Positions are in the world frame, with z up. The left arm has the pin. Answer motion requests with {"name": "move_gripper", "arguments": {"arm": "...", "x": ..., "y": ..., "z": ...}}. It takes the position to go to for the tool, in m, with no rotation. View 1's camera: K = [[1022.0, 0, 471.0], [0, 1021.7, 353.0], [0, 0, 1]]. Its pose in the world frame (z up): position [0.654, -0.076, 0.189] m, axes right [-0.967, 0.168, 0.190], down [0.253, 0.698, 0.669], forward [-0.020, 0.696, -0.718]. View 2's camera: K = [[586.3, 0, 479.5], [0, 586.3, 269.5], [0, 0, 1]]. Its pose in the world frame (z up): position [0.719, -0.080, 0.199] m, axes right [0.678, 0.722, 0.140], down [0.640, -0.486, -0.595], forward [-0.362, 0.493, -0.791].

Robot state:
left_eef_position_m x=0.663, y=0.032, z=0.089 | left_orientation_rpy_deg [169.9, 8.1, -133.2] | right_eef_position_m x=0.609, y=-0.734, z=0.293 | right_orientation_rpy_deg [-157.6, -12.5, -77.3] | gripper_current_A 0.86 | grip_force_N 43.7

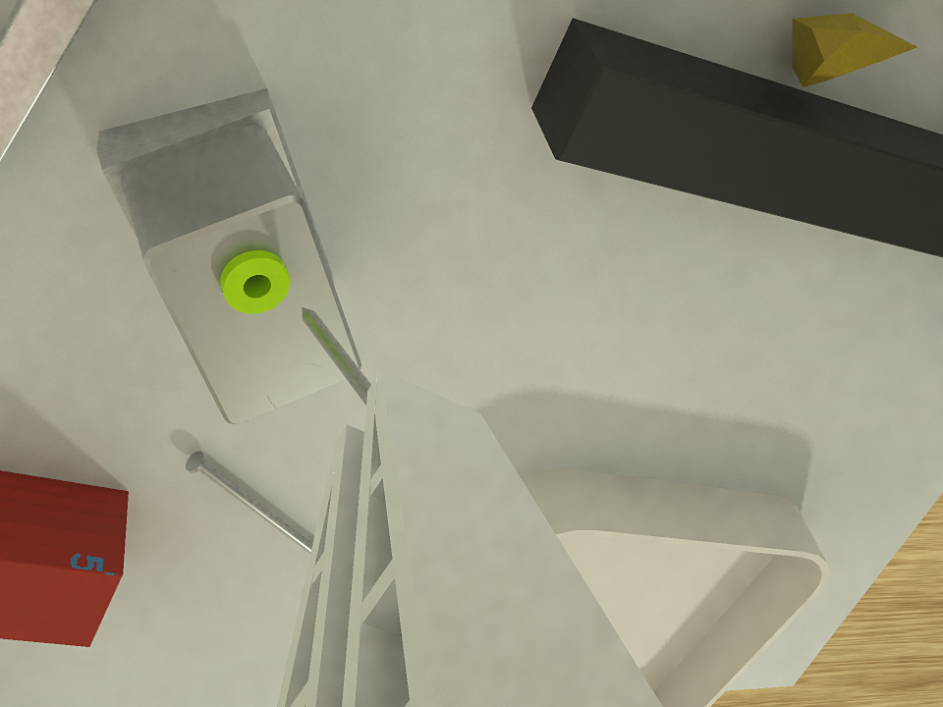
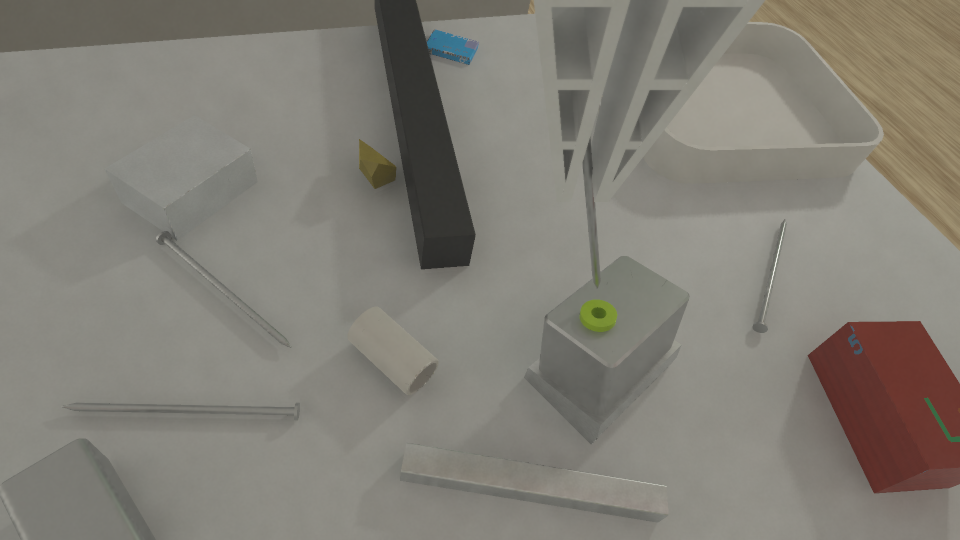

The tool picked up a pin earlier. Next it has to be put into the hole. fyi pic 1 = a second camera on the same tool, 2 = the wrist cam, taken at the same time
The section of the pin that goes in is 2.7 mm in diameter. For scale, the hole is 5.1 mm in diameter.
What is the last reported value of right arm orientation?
[-157.6, -12.5, -77.3]

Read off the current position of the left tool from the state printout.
x=0.663, y=0.032, z=0.089

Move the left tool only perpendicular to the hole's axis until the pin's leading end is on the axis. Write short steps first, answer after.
Now at x=0.663, y=0.032, z=0.089
Move by x=0.006, y=-0.006, z=0.001
x: 0.663 + 0.006 = 0.669
y: 0.032 - 0.006 = 0.026
z: 0.089 + 0.001 = 0.090
Final answer: {"name": "move_gripper", "arguments": {"arm": "left", "x": 0.669, "y": 0.026, "z": 0.090}}

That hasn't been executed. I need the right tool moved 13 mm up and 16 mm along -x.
{"name": "move_gripper", "arguments": {"arm": "right", "x": 0.593, "y": -0.734, "z": 0.306}}
